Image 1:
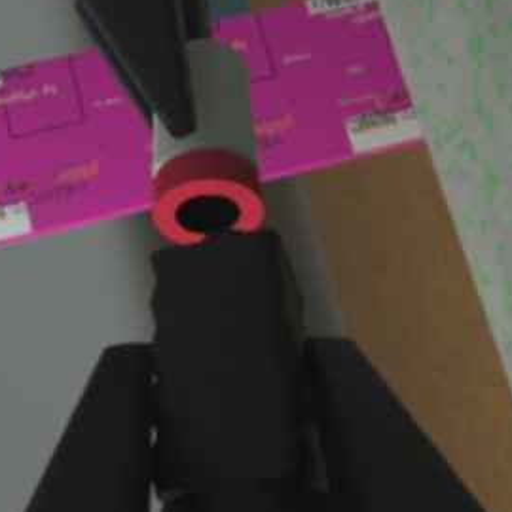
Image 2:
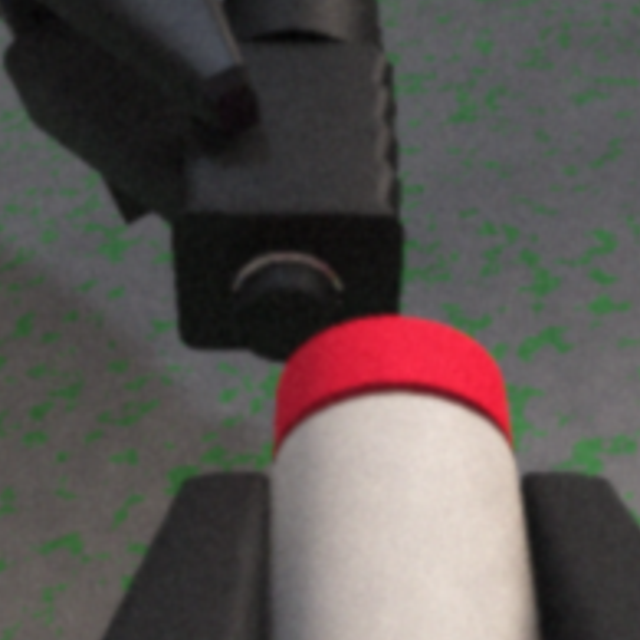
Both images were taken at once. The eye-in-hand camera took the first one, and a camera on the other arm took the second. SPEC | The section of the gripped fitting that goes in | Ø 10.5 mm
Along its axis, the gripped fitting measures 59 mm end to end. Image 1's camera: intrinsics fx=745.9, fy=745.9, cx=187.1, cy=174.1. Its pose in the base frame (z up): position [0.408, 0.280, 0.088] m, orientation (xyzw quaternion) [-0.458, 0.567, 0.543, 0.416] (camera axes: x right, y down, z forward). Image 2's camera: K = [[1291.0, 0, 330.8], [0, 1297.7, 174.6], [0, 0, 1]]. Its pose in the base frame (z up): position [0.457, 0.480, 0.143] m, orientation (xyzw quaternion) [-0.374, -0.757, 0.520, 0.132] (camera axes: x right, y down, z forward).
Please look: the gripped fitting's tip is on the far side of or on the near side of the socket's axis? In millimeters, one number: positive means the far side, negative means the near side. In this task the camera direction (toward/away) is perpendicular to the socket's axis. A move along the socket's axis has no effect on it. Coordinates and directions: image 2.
5
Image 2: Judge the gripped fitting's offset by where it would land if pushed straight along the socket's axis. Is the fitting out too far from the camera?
Yes
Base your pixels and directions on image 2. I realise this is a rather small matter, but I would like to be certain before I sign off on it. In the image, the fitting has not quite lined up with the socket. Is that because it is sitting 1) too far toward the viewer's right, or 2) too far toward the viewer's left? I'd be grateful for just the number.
2
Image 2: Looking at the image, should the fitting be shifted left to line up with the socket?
No
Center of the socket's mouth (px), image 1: (208, 215)
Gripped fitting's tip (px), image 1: (228, 248)
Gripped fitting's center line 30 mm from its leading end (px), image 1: (242, 442)
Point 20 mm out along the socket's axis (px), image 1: (213, 314)
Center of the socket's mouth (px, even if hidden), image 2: (390, 400)
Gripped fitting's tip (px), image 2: (286, 327)
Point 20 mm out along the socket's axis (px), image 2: (383, 248)
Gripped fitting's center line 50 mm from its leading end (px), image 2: (298, 53)
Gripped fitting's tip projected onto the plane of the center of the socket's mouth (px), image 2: (281, 443)
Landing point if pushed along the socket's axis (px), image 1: (223, 176)
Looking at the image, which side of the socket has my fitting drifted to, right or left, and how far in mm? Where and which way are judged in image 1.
Right, 3 mm
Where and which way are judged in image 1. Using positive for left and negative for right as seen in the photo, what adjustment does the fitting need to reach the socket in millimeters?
+3 mm
